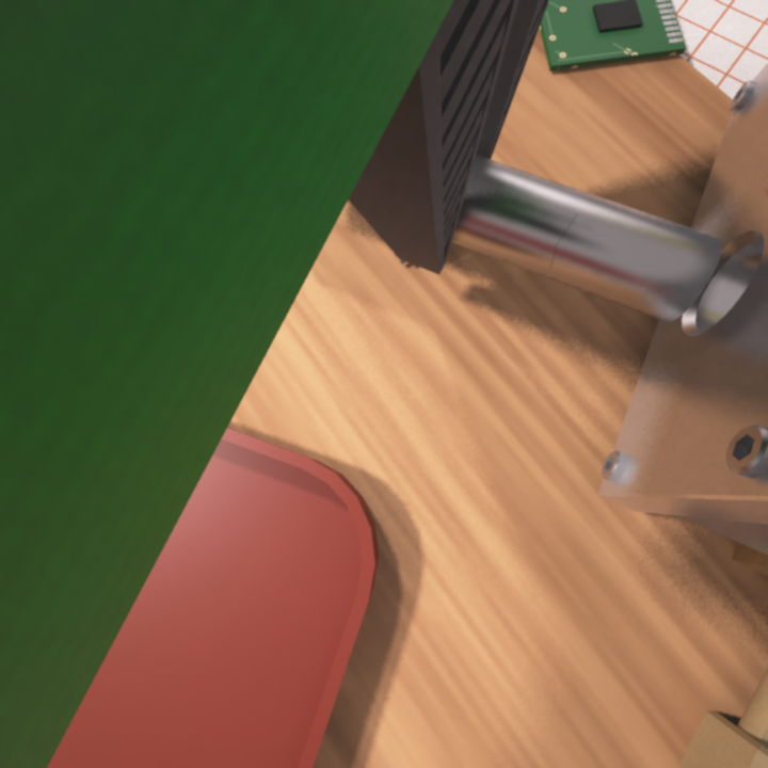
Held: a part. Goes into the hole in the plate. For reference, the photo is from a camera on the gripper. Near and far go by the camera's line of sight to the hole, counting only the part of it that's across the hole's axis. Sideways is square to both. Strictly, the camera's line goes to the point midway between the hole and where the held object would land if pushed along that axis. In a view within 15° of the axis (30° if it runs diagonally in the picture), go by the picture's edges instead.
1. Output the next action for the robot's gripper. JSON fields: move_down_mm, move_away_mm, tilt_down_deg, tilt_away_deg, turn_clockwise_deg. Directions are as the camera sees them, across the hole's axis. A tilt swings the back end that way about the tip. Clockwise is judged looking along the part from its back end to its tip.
{"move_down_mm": -1.0, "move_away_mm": 0.1, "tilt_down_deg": 0, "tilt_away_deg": 0, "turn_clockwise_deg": 0}
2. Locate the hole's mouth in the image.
(718, 284)
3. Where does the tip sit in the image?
(689, 280)
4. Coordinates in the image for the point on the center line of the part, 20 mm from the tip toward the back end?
(579, 241)
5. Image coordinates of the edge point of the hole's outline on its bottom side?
(691, 326)
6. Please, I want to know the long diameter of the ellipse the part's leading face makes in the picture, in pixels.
100
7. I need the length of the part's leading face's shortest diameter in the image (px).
31
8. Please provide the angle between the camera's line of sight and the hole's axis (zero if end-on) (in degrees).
69
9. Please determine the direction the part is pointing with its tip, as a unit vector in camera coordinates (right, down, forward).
[0.91, 0.40, -0.14]
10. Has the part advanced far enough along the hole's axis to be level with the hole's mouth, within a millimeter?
no
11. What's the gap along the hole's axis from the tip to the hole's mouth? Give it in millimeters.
5 mm
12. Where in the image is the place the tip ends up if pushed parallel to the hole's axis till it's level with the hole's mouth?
(715, 290)
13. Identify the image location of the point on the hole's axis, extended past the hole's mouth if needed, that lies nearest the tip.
(692, 275)
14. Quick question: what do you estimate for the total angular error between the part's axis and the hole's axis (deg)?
0
